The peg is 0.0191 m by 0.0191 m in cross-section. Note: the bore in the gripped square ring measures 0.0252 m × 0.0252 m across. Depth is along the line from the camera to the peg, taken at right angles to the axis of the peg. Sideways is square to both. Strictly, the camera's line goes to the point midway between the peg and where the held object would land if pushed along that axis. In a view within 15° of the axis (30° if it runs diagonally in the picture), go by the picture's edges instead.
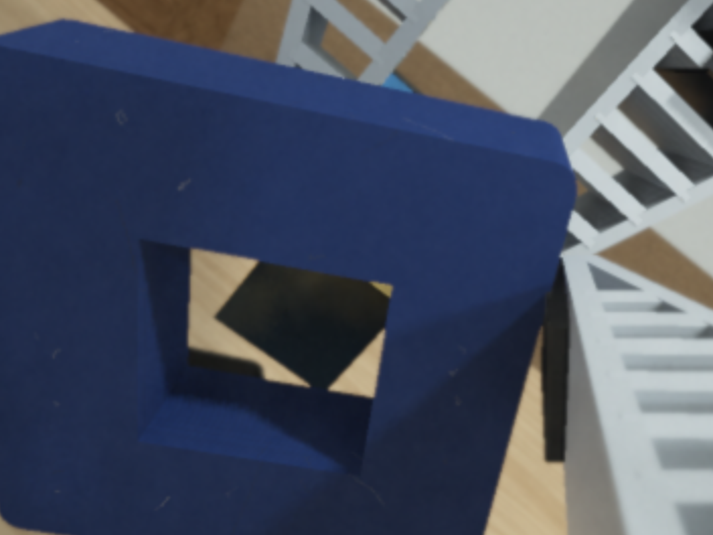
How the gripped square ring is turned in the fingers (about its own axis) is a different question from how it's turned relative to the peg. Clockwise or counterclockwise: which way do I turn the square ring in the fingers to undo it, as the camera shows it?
counterclockwise

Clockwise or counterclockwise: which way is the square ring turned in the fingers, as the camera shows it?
clockwise

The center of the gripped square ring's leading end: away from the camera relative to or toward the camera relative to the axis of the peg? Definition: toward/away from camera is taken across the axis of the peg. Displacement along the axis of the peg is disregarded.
toward

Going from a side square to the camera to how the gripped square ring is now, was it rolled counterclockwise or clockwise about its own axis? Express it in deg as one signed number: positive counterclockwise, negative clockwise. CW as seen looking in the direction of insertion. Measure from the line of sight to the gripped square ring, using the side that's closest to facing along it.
17

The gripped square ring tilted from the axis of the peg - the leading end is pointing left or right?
left

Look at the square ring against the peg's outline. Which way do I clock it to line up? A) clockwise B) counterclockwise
A

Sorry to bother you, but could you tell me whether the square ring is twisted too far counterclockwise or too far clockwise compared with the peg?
Counterclockwise

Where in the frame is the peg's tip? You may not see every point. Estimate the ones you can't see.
(308, 312)

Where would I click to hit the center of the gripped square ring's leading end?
(292, 299)

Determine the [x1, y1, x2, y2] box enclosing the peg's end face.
[212, 221, 403, 395]

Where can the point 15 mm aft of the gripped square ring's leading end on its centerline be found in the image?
(261, 361)

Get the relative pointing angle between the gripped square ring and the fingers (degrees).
3 degrees

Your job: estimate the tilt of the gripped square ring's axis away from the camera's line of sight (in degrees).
30 degrees

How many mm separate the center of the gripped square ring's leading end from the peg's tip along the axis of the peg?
8.6 mm

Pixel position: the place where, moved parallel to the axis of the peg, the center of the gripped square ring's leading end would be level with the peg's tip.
(308, 272)
